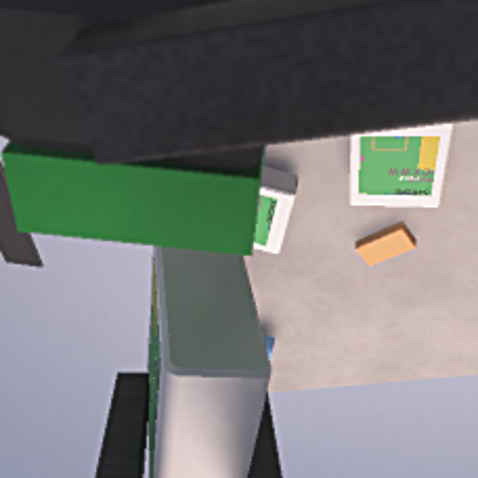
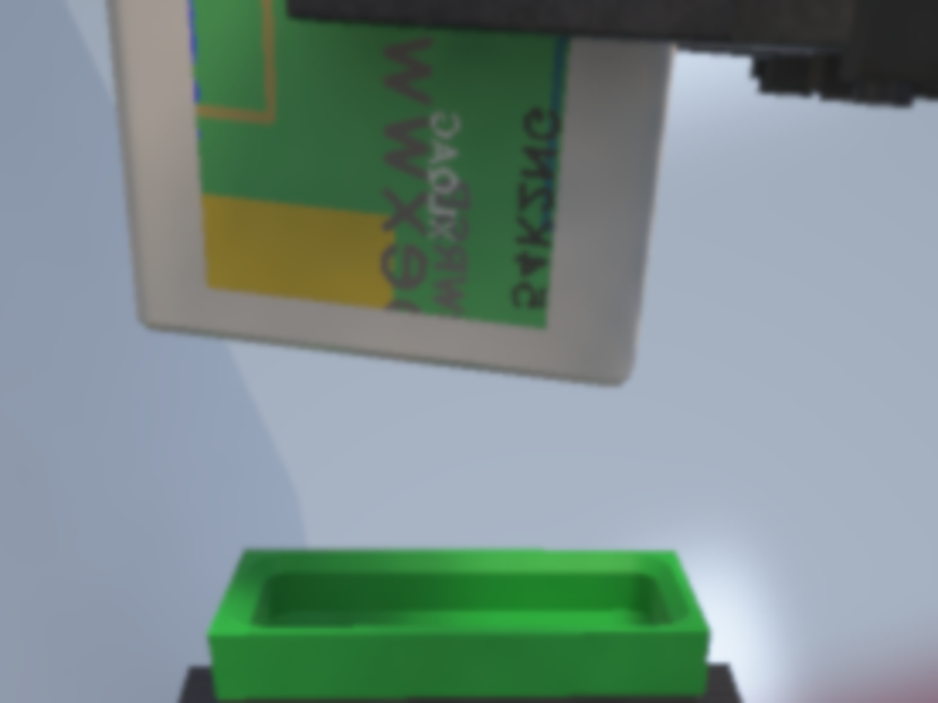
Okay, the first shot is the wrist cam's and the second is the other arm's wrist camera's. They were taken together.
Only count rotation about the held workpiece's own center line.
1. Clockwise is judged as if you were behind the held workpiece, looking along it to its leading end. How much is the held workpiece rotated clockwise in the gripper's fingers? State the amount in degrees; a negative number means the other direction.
5
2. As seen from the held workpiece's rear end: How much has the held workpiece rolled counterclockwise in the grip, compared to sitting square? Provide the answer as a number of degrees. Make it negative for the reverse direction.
-5
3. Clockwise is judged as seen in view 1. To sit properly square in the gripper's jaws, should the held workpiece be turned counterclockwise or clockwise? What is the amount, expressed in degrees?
clockwise, 5°
